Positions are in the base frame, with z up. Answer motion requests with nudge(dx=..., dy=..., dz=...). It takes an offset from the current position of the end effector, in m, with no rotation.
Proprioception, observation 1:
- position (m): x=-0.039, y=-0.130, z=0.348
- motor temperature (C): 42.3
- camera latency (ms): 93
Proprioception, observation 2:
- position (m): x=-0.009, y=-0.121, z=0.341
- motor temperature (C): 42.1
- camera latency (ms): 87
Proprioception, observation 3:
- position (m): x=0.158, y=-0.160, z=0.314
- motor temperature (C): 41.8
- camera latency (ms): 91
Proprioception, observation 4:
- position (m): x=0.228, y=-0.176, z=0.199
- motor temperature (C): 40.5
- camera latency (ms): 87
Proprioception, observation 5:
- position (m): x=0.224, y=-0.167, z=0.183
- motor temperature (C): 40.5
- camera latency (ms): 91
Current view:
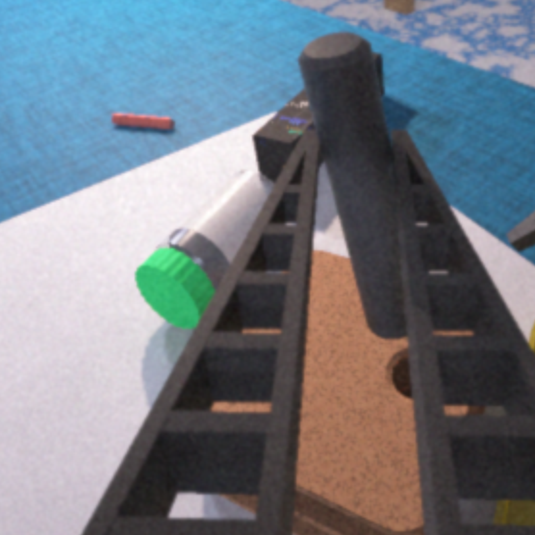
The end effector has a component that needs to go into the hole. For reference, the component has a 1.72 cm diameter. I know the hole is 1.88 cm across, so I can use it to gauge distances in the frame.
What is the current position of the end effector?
x=0.224, y=-0.167, z=0.183

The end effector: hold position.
nudge(dx=0.000, dy=0.000, dz=0.000)

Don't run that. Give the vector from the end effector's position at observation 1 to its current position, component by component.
x=0.263, y=-0.037, z=-0.165

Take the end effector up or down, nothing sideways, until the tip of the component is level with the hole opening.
nudge(dx=0.000, dy=0.000, dz=-0.044)
